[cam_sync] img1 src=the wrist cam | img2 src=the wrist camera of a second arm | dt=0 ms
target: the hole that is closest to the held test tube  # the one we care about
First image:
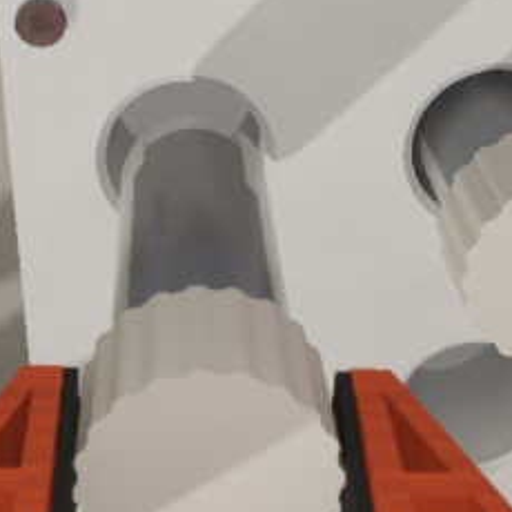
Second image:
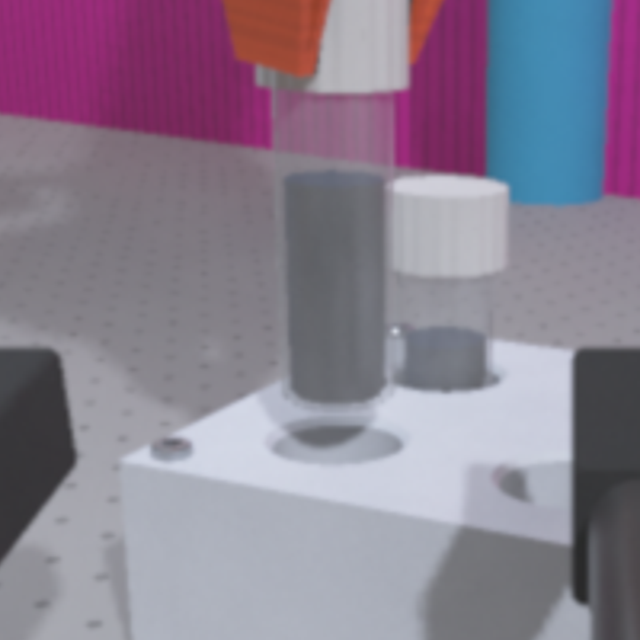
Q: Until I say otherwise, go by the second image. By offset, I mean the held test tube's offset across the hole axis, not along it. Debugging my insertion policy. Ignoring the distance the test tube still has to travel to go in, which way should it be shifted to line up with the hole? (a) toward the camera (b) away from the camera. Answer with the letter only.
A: a
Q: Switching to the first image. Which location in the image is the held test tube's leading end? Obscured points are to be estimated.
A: (193, 180)
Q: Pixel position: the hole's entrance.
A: (185, 160)
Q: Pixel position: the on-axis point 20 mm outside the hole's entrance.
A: (188, 226)
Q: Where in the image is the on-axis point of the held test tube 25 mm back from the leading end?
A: (197, 272)
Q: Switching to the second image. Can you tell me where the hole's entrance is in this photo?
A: (338, 439)
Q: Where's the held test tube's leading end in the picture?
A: (338, 396)
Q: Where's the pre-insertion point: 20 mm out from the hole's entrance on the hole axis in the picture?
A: (335, 319)
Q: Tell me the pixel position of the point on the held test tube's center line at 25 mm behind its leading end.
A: (335, 243)
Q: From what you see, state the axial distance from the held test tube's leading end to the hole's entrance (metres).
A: 0.007
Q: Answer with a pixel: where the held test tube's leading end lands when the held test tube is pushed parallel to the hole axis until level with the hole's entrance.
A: (339, 437)
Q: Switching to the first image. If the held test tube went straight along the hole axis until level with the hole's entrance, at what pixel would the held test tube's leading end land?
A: (192, 158)
